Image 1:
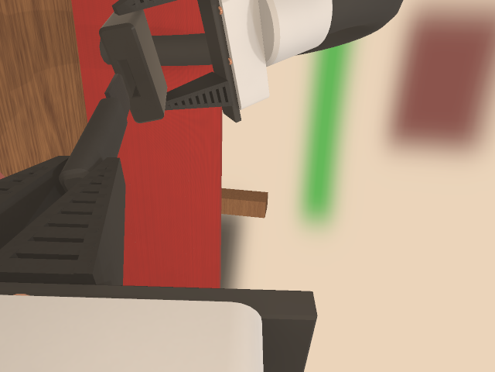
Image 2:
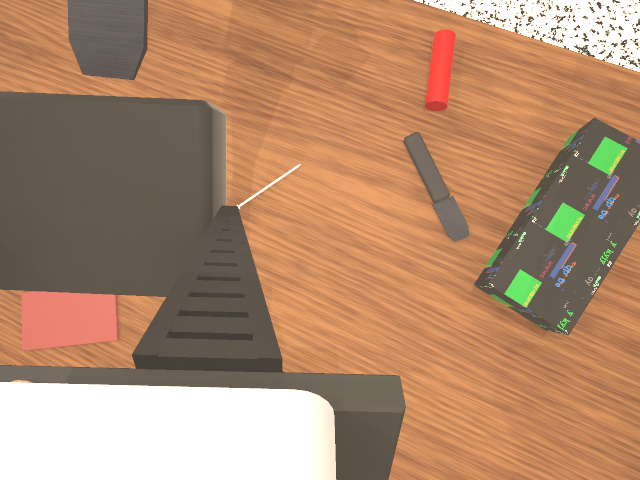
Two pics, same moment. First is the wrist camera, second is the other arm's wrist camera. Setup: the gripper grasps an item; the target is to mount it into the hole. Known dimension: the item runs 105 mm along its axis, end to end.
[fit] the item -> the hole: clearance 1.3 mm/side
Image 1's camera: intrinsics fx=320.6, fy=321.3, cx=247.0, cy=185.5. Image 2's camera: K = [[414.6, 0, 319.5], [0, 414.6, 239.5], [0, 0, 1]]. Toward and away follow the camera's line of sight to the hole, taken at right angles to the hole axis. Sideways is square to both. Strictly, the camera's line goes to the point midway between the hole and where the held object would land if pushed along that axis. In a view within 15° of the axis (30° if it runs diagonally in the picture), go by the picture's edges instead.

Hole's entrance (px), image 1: (129, 79)
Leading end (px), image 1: (124, 86)
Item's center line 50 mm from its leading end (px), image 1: (109, 122)
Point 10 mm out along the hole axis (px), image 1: (126, 86)
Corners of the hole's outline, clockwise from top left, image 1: (117, 61), (125, 60), (139, 96), (132, 97)
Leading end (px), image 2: (108, 77)
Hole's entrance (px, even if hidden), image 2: (110, 102)
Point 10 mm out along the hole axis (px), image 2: (108, 61)
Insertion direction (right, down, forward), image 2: [-0.04, 0.98, 0.18]
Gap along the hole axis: 6.4 mm
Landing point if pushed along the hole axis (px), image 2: (109, 103)
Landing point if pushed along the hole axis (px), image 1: (126, 82)
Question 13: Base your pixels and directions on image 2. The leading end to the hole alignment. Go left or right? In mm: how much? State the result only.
Right, 0.2 mm
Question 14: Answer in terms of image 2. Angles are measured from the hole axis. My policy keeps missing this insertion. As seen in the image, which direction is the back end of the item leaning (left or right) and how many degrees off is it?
Right, 2 degrees
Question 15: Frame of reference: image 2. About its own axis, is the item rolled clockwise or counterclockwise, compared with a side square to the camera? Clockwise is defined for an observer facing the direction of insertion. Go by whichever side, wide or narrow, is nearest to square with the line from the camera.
Clockwise
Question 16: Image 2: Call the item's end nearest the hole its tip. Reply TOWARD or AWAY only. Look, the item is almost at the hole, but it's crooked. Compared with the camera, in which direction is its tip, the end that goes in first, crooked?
AWAY
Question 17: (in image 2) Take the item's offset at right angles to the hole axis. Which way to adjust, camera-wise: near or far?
Near.
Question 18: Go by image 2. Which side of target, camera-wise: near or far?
Far.
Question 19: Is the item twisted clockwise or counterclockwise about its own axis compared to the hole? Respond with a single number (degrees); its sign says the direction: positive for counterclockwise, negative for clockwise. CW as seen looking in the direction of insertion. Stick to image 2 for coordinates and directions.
-2
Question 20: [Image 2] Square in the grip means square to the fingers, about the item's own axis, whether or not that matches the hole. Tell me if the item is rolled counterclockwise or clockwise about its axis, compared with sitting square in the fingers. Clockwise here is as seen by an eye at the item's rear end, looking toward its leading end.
Counterclockwise
